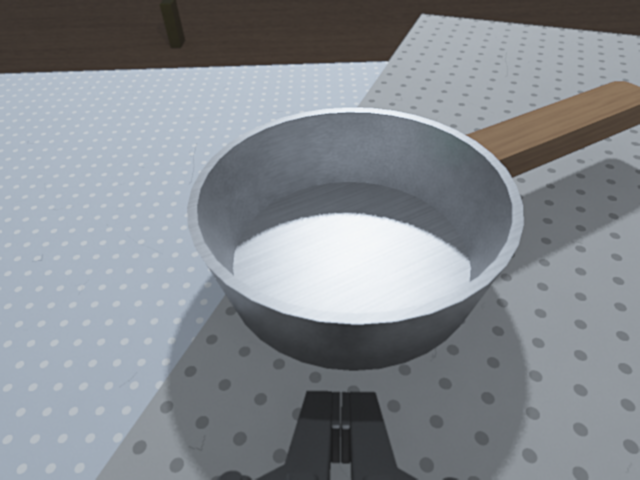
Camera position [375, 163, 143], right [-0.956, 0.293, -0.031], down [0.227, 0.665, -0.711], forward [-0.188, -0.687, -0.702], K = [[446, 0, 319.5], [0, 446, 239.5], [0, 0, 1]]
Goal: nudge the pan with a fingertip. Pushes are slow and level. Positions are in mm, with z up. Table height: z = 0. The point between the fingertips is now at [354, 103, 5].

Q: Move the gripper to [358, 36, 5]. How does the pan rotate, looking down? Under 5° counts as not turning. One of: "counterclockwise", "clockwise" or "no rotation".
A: clockwise
